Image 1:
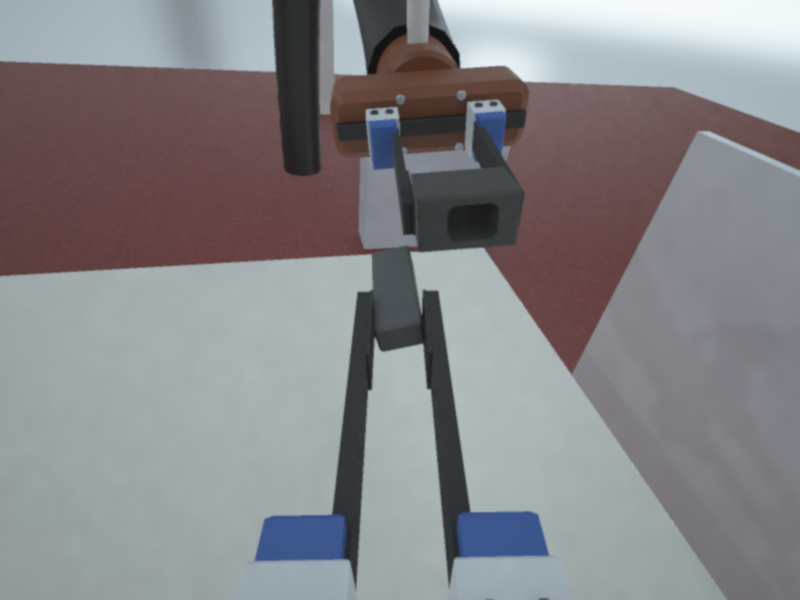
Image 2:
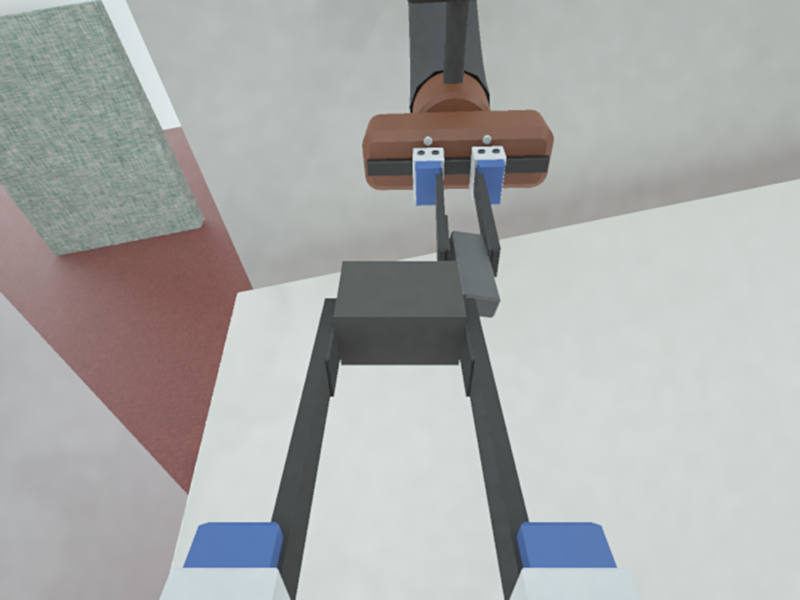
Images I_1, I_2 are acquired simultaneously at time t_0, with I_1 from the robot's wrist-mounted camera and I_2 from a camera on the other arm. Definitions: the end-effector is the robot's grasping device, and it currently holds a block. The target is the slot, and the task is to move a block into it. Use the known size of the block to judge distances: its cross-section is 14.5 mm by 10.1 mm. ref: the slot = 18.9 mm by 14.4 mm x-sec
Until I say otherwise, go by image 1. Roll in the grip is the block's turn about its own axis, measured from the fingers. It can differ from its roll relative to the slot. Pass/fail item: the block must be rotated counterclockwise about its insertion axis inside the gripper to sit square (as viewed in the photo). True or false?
False
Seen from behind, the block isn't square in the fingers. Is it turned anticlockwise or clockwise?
anticlockwise
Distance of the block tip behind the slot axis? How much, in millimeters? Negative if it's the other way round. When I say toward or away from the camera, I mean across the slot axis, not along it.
5.0
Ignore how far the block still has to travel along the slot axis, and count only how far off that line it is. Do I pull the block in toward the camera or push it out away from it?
Pull it in toward the camera, 5.0 mm.
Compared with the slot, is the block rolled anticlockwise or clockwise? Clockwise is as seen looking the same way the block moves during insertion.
Anticlockwise
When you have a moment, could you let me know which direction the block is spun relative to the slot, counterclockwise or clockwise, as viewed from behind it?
Counterclockwise
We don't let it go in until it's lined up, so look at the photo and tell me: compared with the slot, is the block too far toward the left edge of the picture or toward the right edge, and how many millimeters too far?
Toward the left edge, 32.5 mm
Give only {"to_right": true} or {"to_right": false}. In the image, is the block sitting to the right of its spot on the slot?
{"to_right": false}
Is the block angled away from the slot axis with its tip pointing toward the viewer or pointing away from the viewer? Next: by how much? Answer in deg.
2 degrees toward
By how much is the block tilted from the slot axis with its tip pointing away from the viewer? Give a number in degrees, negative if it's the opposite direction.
-2
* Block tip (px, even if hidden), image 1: (392, 258)
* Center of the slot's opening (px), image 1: (473, 223)
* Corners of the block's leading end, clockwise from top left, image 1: (373, 253), (406, 246), (410, 264), (379, 271)
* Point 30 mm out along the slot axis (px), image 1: (492, 264)
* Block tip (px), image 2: (478, 307)
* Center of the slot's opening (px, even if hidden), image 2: (395, 283)
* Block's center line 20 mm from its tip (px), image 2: (471, 274)
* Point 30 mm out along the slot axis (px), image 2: (396, 234)
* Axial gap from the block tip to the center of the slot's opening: 0.4 mm
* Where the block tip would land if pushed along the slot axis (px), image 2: (479, 308)
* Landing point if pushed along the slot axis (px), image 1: (392, 258)
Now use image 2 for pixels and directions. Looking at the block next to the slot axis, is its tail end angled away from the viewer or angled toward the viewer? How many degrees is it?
2 degrees away
